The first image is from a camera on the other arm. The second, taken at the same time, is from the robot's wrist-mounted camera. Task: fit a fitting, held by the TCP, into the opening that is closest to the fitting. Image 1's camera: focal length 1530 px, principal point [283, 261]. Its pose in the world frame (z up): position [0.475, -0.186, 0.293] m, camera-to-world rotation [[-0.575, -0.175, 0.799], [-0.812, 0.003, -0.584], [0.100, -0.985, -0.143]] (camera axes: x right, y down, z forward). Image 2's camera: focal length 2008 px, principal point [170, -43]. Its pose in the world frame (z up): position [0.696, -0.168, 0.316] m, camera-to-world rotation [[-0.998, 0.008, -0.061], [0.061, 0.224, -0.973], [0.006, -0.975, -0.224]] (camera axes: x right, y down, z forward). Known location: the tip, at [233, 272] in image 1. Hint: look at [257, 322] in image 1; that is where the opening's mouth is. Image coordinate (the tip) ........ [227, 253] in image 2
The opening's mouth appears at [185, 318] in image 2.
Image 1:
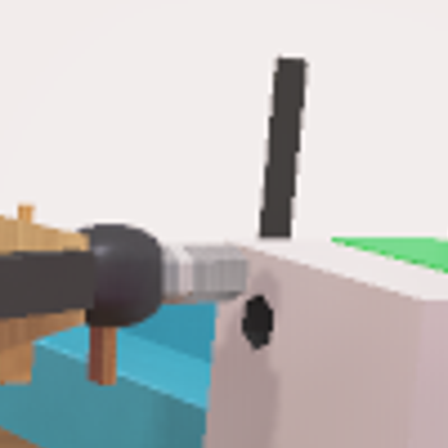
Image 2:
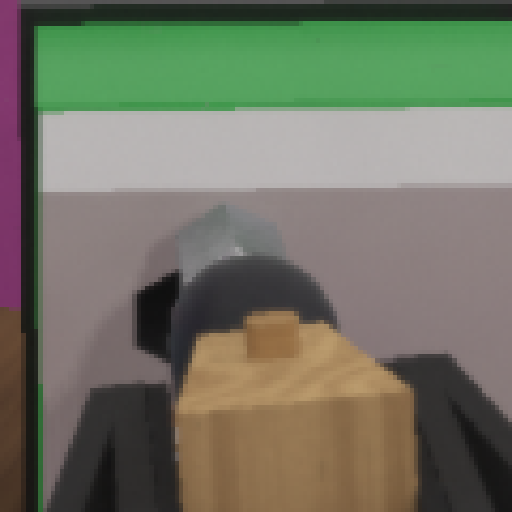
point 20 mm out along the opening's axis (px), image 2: [202, 419]
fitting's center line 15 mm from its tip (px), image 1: [155, 274]
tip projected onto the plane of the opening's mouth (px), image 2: [219, 220]
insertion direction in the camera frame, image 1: [0.81, 0.00, 0.58]
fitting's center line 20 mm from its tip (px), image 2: [252, 356]
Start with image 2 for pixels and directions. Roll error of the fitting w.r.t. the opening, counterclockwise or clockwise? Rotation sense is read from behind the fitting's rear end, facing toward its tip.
counterclockwise
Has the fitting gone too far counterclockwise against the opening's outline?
Yes
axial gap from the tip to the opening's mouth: 7.9 mm
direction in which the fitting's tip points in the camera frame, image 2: [-0.07, -0.24, 0.97]
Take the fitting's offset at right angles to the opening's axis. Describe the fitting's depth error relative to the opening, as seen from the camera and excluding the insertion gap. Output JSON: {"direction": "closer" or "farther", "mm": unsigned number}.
{"direction": "closer", "mm": 8.4}
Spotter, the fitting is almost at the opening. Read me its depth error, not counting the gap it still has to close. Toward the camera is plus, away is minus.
+8.4 mm
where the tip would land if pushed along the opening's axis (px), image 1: [272, 272]
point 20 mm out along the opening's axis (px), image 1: [156, 325]
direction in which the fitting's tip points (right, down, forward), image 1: [0.81, -0.02, 0.59]
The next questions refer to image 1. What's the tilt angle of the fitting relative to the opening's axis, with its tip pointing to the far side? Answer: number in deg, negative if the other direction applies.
0
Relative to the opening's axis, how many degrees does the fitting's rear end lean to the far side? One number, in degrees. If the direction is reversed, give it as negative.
0
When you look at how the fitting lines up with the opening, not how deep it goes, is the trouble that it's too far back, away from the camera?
No
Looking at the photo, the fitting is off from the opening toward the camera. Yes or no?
Yes
